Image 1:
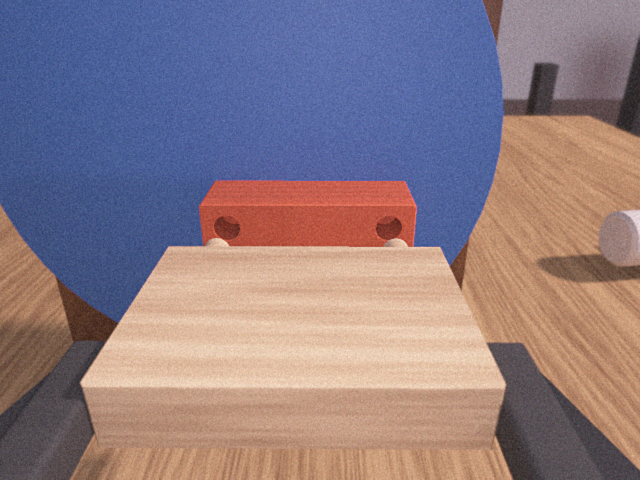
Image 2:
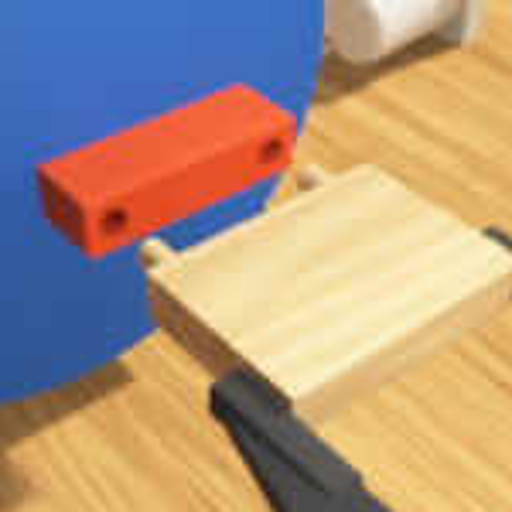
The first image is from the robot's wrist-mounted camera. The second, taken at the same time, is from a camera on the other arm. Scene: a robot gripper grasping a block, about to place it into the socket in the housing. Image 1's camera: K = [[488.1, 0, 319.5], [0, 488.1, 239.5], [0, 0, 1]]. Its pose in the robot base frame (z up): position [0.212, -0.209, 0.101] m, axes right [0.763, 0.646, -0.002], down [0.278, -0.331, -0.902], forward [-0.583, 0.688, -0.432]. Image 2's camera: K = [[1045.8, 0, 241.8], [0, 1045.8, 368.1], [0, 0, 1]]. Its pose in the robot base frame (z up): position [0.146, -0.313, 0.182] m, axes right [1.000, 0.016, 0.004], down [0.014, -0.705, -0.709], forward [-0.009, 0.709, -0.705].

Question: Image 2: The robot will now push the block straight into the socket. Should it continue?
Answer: Yes. It's lined up and straight, so slide it straight in.
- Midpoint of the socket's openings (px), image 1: (307, 228)
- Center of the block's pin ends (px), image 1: (306, 248)
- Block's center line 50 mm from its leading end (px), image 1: (295, 396)
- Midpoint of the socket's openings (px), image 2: (196, 186)
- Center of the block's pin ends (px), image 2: (229, 212)
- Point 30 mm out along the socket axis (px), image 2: (284, 253)
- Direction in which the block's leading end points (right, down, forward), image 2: [-0.63, -0.55, 0.55]
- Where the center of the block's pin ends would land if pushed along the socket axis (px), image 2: (196, 186)
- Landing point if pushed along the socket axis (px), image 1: (307, 228)
